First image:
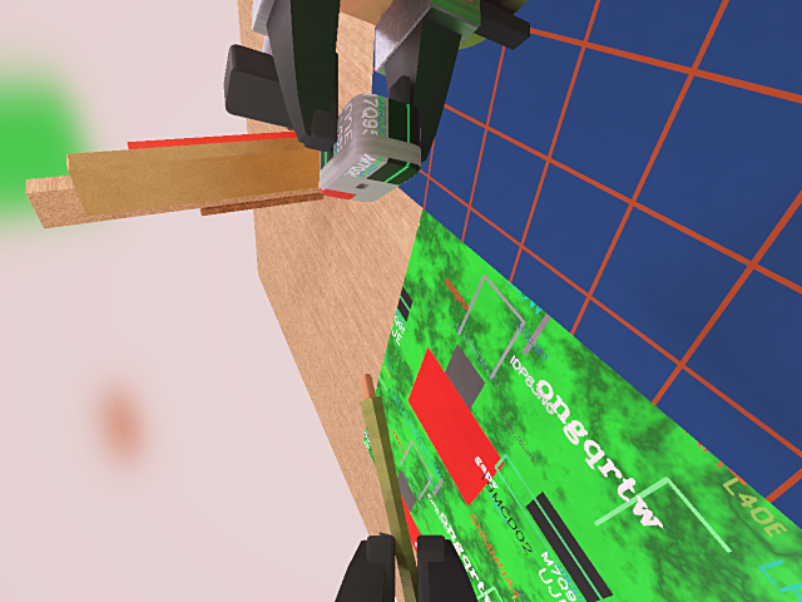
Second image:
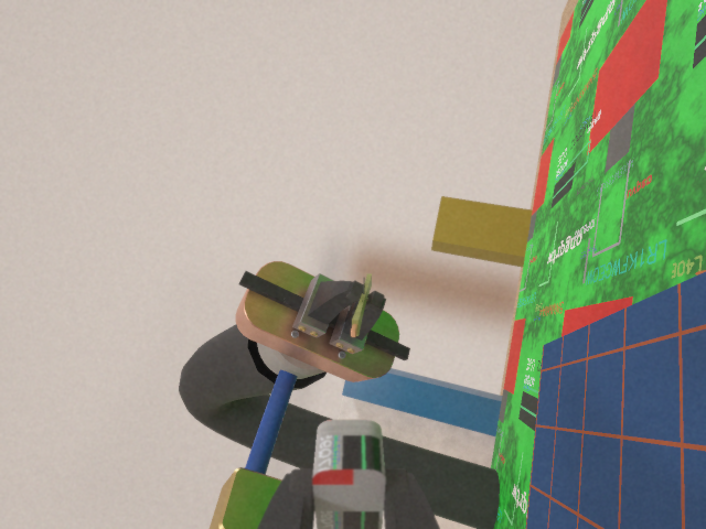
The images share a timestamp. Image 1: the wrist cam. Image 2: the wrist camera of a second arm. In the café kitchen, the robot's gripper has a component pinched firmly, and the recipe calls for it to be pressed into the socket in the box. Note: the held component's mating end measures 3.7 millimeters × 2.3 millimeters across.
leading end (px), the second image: (353, 334)

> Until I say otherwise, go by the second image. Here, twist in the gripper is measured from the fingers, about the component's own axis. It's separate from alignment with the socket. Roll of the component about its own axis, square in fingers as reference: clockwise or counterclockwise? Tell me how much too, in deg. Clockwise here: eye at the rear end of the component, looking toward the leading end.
Unclear from this view: somewhere between 44.0° clockwise and 10.0° clockwise. I'd look again from closer, or from another side.
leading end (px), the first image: (365, 374)
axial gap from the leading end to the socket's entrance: 52.3 mm

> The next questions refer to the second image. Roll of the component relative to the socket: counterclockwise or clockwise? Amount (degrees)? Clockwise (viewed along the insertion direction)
Can't tell exactly from this view: somewhere between 16.0° clockwise and 17.0° counterclockwise. I'd look again from closer, or from another side.
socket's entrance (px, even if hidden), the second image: (349, 446)
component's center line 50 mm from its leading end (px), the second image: (365, 293)

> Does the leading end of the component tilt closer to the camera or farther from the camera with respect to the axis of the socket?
closer

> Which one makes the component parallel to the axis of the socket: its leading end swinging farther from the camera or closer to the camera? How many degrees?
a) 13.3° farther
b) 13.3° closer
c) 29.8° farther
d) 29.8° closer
a
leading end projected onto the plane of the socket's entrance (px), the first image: (365, 188)
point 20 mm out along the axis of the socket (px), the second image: (349, 395)
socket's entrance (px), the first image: (362, 186)
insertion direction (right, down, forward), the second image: [0.00, 0.49, -0.87]
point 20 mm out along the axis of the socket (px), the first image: (362, 257)

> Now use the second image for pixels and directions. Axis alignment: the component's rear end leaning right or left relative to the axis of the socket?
right

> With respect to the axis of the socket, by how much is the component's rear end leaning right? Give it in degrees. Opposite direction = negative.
7.7

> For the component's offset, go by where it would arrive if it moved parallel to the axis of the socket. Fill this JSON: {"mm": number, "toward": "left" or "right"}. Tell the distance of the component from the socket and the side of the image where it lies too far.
{"mm": 1.2, "toward": "right"}

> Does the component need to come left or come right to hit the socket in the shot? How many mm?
Left, 1.2 mm

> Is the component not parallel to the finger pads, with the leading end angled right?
no
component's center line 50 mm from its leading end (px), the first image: (408, 573)
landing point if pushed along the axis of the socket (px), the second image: (353, 444)
